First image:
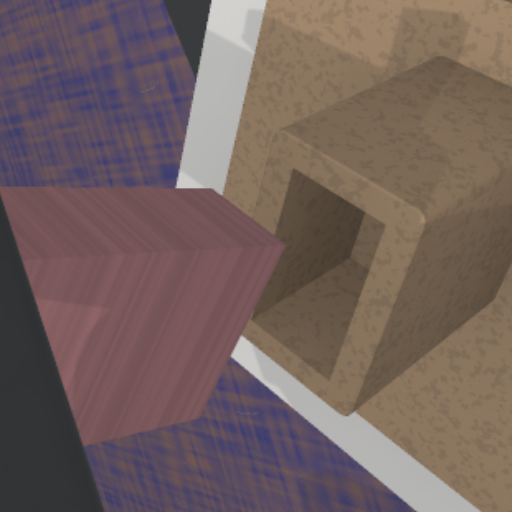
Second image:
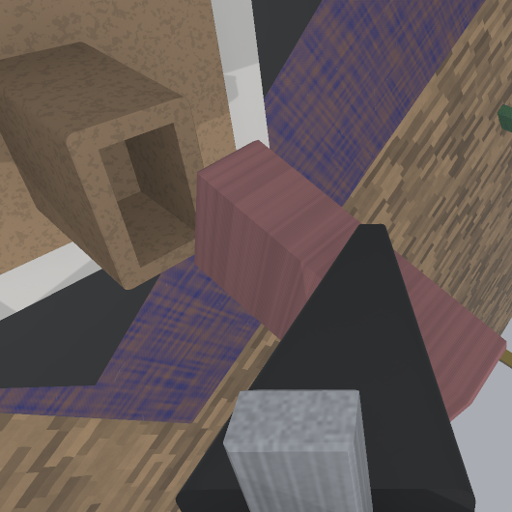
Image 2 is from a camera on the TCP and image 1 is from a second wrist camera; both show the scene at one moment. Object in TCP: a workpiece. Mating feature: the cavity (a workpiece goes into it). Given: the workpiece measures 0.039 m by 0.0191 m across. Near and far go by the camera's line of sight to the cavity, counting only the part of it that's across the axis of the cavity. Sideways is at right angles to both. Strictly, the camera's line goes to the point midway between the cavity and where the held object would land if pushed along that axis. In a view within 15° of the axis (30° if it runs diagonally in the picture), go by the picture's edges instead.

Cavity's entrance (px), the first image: (311, 277)
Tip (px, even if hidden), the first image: (208, 302)
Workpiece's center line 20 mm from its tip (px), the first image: (134, 311)
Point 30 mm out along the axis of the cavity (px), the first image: (206, 343)
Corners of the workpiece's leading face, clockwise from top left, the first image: (216, 194), (283, 246), (201, 410), (143, 351)
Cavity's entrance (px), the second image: (156, 198)
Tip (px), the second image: (222, 203)
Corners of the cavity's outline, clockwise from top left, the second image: (98, 149), (173, 122), (201, 235), (140, 267)
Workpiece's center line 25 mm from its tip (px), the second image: (289, 260)
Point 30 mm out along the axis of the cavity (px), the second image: (221, 245)
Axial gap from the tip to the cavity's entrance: 19.1 mm
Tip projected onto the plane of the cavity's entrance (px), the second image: (181, 176)
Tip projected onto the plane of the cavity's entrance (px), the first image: (272, 264)
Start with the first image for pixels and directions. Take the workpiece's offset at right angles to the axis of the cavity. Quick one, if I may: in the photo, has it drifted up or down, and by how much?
Up, 5.9 mm
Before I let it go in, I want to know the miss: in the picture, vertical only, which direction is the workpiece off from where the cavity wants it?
Up
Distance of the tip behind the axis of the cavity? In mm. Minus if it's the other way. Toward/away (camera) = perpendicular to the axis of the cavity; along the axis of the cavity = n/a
7.2
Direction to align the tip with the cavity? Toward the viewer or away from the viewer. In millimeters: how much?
7.2 mm toward
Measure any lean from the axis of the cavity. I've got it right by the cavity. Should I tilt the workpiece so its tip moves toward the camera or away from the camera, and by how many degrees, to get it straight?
Tip toward the camera, 14°
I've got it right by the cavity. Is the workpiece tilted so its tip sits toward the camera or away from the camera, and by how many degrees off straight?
Tip away from the camera, 14°
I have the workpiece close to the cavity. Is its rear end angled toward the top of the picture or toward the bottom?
Top
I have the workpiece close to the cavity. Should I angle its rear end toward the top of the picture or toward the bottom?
Bottom
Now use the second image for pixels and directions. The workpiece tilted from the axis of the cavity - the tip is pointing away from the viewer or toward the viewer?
Toward
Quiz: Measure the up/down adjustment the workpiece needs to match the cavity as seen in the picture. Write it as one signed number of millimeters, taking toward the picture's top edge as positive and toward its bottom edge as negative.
-9.1 mm
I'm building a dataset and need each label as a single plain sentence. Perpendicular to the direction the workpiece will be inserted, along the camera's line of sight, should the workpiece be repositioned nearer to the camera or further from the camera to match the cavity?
It should be repositioned nearer to the camera.
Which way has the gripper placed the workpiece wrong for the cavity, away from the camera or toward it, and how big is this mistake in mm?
Away from the camera, 1.9 mm.
